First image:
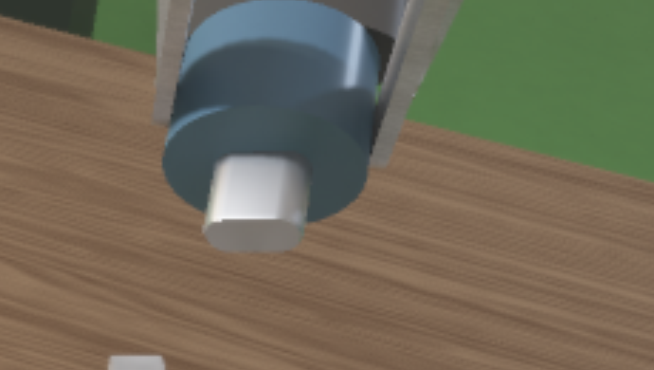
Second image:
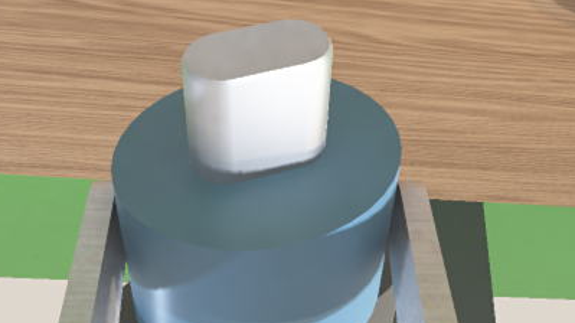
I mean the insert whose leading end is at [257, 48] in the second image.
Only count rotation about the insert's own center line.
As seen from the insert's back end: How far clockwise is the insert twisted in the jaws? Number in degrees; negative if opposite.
18

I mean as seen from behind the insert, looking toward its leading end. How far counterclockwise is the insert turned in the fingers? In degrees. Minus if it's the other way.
-18
